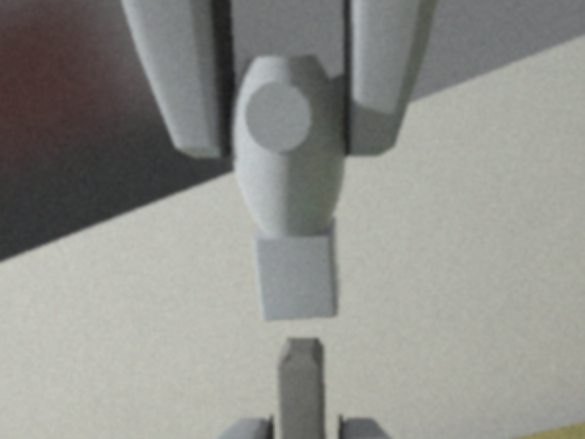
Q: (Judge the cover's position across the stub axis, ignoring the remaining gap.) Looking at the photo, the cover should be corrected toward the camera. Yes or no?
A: No
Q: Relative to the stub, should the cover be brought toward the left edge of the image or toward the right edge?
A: It should be brought toward the left edge.
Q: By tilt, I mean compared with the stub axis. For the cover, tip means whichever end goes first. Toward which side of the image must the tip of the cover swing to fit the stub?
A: Left
